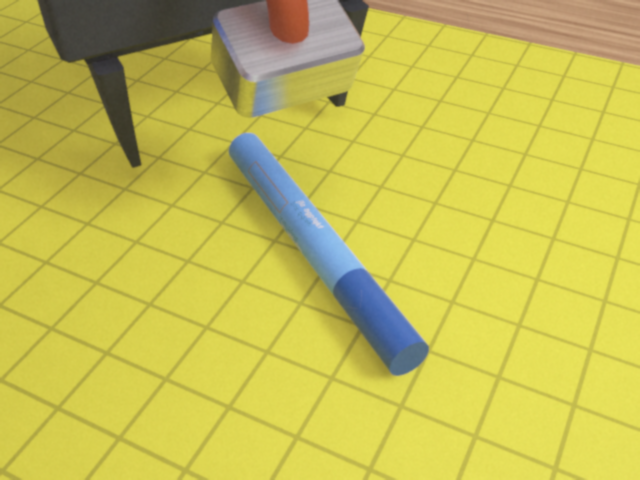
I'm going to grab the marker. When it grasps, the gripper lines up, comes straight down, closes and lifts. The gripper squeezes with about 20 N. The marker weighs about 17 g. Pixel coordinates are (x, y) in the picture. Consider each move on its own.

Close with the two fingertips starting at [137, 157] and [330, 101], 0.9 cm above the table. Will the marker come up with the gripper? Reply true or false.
false

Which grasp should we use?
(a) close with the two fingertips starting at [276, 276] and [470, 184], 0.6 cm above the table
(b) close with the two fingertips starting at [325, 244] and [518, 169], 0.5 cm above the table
(a)

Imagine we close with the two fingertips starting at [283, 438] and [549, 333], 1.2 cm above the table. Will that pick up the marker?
No
